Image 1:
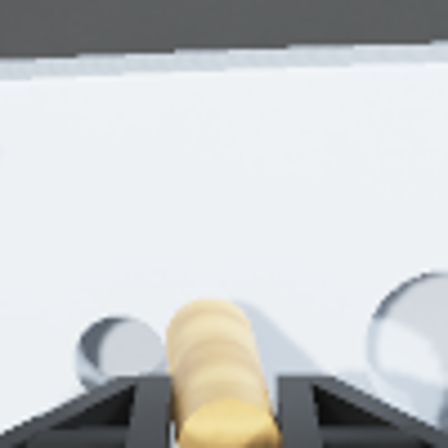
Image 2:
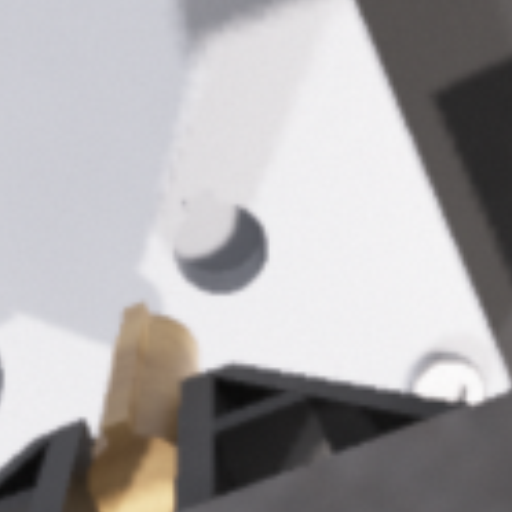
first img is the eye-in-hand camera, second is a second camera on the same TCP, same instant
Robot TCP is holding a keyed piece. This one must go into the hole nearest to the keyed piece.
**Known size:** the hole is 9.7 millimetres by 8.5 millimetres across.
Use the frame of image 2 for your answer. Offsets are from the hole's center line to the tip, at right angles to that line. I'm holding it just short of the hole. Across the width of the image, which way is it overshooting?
To the left.
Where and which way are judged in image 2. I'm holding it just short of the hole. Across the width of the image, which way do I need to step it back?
To the right.
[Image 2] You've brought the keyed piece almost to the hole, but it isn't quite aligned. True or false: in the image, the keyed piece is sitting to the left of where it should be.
True
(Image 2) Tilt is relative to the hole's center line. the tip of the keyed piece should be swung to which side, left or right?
left
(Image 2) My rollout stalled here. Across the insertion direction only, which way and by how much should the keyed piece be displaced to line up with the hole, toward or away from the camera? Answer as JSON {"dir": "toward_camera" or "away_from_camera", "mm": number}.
{"dir": "toward_camera", "mm": 6.4}
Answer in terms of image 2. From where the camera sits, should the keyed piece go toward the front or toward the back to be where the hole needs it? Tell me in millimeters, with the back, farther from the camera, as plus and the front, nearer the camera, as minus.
-6.4 mm
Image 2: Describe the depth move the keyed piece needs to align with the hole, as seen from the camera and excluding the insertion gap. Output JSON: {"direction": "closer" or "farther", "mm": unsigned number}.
{"direction": "closer", "mm": 6.4}
